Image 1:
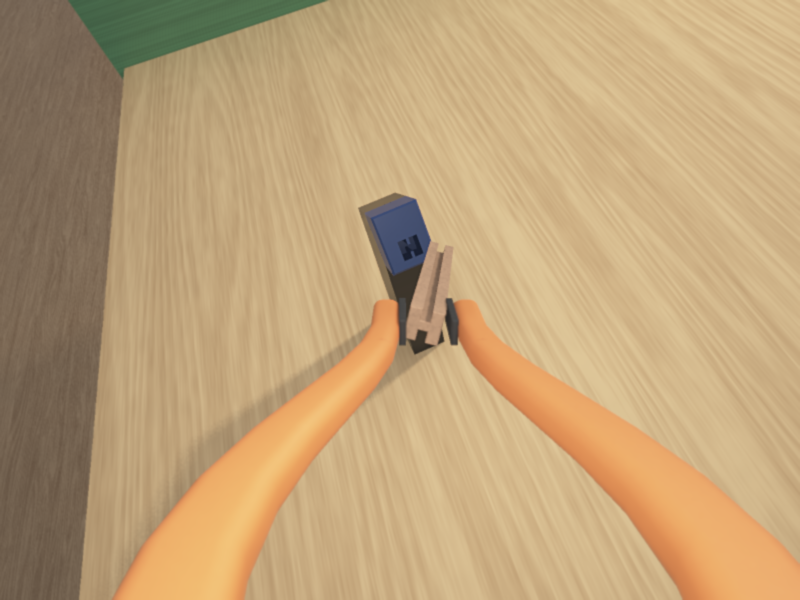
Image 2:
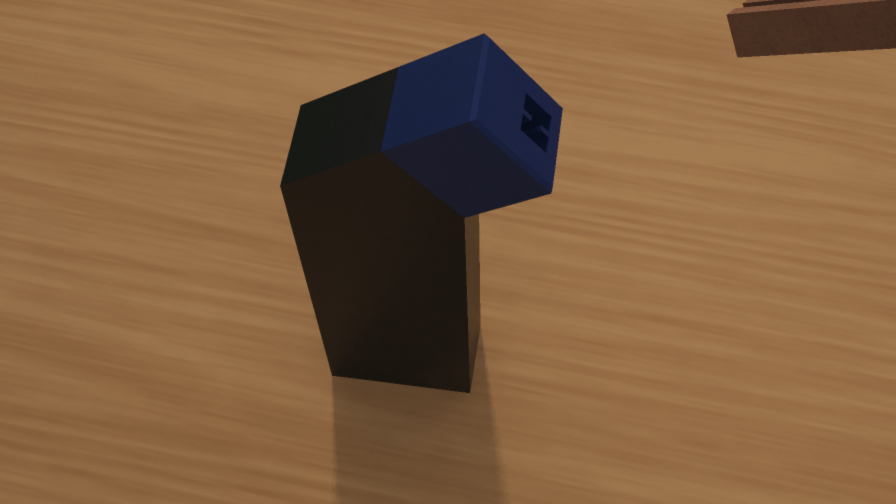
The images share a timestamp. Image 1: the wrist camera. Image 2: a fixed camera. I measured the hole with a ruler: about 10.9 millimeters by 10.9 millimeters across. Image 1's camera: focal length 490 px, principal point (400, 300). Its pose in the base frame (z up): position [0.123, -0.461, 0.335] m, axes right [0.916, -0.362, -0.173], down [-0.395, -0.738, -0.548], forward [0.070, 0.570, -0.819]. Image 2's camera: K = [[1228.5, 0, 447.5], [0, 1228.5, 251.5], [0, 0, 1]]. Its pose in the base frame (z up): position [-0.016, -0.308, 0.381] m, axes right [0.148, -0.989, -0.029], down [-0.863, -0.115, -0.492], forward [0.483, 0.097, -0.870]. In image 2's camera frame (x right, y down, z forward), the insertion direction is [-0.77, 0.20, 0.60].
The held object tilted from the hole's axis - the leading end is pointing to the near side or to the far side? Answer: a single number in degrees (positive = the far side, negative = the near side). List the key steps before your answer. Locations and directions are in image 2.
If it were straight, the held object would be seen about 69° from end-on
It's seen about 55° from end-on
Its tail end leans 69 - 55 = 14° to the near side, so its leading end points to the far side
Answer: 14

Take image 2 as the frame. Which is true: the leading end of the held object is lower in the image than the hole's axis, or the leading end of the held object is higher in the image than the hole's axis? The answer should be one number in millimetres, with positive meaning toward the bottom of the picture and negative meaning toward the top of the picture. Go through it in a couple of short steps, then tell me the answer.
Leading end at (743, 27), hole at (536, 123)
Gap along the axis ≈ 57.2 mm
Pushed straight in, it lands at (523, 102)
Its miss has a component of 23.8 px toward the top of the picture
Scale that way ≈ 4.19 px/mm
Offset = 23.8 / 4.19 = 5.7 mm
Answer: -5.7

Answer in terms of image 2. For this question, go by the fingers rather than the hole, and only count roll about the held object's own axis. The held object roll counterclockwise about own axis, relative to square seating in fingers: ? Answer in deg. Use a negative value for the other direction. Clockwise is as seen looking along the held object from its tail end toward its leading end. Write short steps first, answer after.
Across its leading end, its midline runs from (738, 5) to (748, 48)
Square in the fingers, that would run from (735, 8) to (751, 46)
So it's rolled about 12° clockwise
Answer: -12

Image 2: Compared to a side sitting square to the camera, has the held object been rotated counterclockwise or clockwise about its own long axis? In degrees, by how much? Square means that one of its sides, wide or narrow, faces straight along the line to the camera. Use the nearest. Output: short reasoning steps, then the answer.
Across its leading end, its midline runs from (738, 5) to (748, 48)
Square to the camera, that would run from (742, 4) to (744, 50)
So it's rolled about 20° counterclockwise
Answer: counterclockwise, 20°

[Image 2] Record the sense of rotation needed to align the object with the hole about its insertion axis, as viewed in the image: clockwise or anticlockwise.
anticlockwise

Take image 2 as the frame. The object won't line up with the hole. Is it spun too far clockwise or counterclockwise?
It's spun 33° too far clockwise.

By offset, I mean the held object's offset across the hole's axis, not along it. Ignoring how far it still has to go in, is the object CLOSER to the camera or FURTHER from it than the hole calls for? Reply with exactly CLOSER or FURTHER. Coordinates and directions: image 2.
CLOSER

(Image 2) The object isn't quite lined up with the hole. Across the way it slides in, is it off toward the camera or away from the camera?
toward
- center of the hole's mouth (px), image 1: (410, 247)
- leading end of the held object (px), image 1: (439, 255)
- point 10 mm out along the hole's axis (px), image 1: (414, 251)
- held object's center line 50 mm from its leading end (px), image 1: (430, 296)
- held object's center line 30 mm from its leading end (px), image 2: (875, 16)
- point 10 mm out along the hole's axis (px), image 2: (571, 111)
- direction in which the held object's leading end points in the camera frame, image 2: [-0.66, -0.07, 0.74]
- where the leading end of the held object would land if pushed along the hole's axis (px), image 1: (410, 235)
